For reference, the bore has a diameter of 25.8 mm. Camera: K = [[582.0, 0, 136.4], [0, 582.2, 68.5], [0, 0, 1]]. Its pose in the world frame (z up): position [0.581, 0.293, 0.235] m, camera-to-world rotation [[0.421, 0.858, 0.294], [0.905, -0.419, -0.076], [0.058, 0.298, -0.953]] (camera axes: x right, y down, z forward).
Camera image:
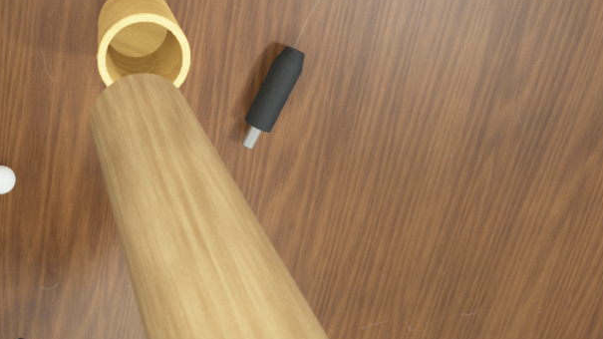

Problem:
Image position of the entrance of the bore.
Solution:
[144, 59]
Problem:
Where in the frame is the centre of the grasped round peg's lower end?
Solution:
[139, 117]
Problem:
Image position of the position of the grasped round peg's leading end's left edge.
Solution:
[91, 130]
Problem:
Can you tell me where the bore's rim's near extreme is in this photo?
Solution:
[136, 22]
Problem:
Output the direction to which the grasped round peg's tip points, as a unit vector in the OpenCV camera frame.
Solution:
[-0.20, -0.41, 0.89]
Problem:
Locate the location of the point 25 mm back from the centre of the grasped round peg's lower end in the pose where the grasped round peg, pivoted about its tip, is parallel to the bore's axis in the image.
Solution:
[146, 161]
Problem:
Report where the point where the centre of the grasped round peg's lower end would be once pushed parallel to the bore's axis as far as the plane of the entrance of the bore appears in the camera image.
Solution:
[130, 68]
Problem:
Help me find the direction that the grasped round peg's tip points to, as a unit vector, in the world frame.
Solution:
[-0.18, -0.08, -0.98]
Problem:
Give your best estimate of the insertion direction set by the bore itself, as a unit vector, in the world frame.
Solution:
[0.00, 0.00, -1.00]
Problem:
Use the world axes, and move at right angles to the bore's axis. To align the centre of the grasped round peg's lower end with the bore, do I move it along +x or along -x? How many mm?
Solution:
0.8 mm -x
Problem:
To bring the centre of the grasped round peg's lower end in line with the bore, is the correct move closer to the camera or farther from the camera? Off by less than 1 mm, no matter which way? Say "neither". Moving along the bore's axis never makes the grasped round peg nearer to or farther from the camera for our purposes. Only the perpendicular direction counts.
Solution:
Closer
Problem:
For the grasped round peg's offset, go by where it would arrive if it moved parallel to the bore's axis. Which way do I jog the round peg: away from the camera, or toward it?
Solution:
toward
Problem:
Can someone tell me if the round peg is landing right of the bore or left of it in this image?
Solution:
It's landing left of it.
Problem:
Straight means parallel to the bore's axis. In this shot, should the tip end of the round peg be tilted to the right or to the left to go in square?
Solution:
It should be tilted to the right.
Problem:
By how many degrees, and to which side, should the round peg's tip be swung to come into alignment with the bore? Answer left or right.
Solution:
7 degrees, right
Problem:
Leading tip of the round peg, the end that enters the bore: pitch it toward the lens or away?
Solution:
Away
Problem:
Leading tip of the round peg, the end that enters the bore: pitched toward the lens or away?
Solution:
Toward the lens
